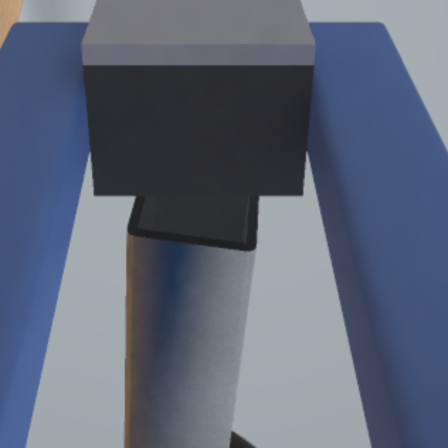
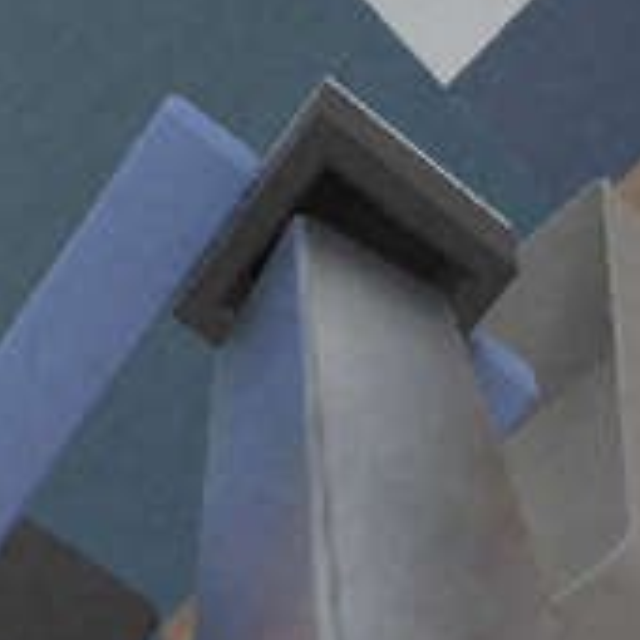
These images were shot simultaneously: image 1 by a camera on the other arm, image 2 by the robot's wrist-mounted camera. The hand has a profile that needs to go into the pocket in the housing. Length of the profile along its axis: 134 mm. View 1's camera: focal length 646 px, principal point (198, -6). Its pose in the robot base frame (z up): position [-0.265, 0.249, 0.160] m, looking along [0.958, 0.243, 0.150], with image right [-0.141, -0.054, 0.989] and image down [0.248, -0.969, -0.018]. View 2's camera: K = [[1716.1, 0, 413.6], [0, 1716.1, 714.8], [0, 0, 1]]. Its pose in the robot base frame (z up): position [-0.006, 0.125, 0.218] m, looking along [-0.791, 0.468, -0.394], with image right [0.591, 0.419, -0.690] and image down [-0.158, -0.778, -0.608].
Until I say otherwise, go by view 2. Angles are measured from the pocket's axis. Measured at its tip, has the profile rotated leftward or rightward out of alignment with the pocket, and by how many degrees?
Leftward, 4°
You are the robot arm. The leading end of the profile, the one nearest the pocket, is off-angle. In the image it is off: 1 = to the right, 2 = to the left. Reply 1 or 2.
2
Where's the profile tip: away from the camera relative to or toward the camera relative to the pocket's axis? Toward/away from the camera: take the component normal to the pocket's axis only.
away
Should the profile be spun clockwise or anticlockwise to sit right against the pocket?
clockwise
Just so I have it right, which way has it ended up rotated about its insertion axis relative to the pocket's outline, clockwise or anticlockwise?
Anticlockwise
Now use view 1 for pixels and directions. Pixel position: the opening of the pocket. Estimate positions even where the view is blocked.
(198, 133)
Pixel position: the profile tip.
(197, 196)
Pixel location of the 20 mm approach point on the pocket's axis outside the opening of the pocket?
(198, 229)
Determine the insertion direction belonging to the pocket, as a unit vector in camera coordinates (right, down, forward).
[0.00, -0.91, -0.41]
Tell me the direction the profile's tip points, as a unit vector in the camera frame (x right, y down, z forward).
[0.06, -0.89, -0.44]
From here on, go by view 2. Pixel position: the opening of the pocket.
(344, 292)
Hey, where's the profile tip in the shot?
(332, 333)
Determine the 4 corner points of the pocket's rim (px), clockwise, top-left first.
(326, 166), (467, 277), (361, 410), (222, 308)
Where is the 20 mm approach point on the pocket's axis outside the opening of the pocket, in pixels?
(339, 344)
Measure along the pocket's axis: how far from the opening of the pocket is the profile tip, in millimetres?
11.2 mm
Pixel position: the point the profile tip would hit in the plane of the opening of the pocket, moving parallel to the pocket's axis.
(335, 305)
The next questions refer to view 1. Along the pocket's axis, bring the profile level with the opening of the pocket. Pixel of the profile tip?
(197, 140)
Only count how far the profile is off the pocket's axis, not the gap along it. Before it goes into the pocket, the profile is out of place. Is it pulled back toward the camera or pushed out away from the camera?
Pulled back
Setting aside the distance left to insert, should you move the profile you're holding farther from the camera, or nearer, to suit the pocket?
Farther
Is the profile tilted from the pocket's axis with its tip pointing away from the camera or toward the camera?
toward
